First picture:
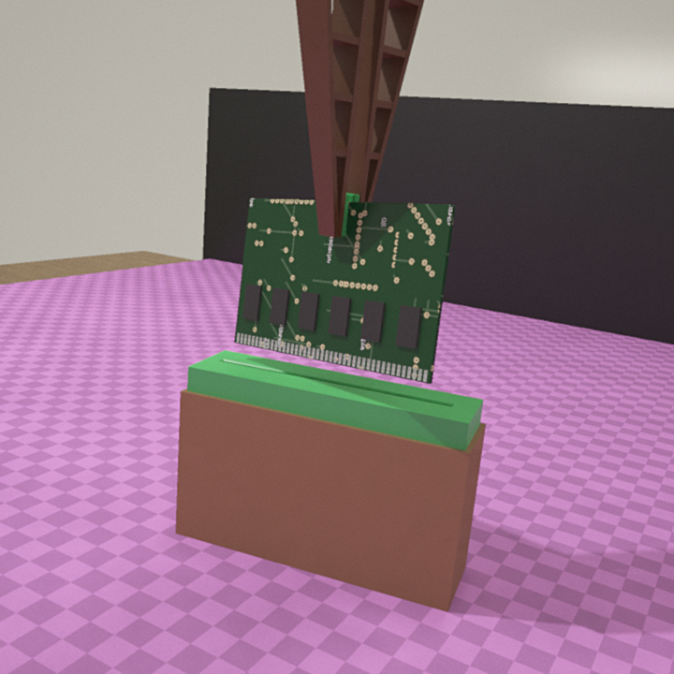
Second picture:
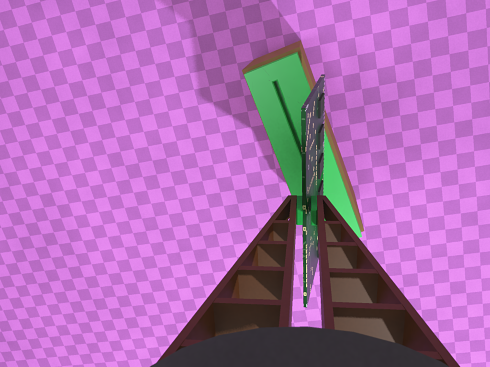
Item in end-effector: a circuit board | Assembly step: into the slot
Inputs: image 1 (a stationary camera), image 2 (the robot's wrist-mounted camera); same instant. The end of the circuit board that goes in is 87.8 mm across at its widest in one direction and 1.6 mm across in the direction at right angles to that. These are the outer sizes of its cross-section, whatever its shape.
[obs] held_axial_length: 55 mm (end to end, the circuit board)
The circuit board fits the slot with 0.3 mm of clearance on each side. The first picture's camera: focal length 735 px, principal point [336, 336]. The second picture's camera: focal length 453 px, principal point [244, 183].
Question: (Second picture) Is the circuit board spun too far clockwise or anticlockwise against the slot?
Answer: clockwise

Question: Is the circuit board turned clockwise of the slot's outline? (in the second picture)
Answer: Yes.

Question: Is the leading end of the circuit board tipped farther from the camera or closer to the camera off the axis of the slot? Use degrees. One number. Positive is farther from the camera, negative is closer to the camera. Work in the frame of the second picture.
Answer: -4

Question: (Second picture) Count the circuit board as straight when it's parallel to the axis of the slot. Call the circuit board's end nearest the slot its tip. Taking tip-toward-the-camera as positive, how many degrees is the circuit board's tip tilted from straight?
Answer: 4 degrees

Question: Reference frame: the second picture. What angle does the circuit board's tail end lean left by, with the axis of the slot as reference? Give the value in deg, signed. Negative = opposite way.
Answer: 9

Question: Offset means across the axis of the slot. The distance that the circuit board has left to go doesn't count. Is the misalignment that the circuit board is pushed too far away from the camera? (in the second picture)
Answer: No
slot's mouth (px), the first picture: [330, 381]
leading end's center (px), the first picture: [322, 361]
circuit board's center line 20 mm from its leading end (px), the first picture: [329, 303]
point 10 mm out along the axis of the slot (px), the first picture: [333, 354]
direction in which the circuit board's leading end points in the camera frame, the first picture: [-0.12, 0.99, 0.07]
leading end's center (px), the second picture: [322, 163]
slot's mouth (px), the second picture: [305, 162]
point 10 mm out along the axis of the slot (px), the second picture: [305, 168]
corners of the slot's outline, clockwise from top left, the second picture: [274, 85], [278, 83], [333, 232], [330, 233]
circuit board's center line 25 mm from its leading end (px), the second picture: [315, 185]
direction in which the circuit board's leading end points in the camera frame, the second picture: [0.28, -0.42, 0.86]
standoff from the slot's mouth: 10 mm
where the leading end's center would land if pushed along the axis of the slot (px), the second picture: [321, 158]
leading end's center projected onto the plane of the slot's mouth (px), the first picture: [320, 387]

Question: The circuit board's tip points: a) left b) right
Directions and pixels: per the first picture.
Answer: a

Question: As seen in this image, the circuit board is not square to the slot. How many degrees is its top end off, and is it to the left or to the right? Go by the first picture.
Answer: 2 degrees, to the right
